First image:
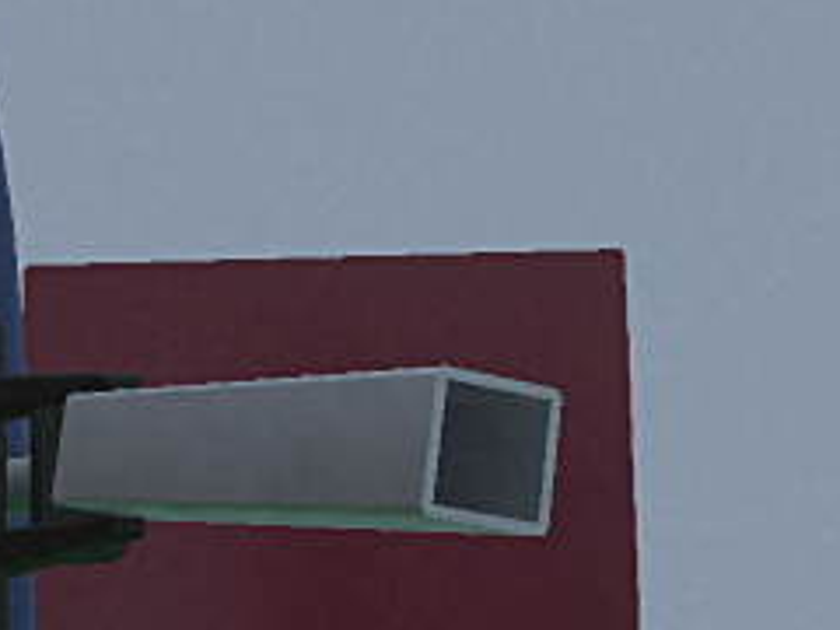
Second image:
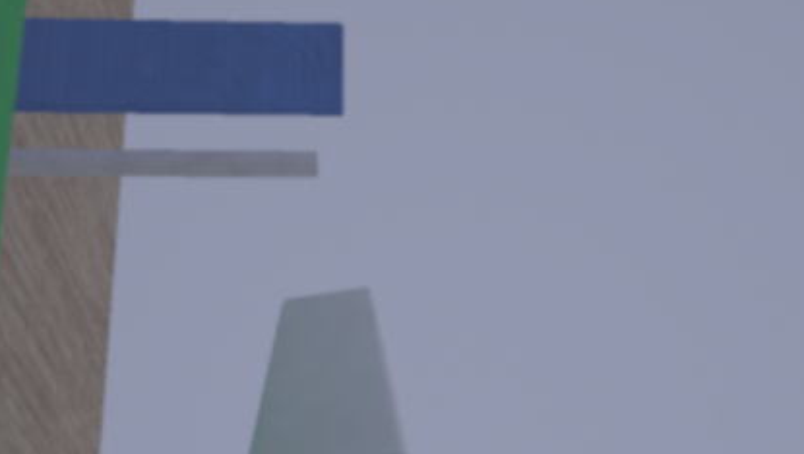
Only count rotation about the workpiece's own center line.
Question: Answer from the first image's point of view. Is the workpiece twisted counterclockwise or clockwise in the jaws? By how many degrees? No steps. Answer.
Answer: Clockwise, 9.6°

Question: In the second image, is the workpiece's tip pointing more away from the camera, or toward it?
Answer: Away
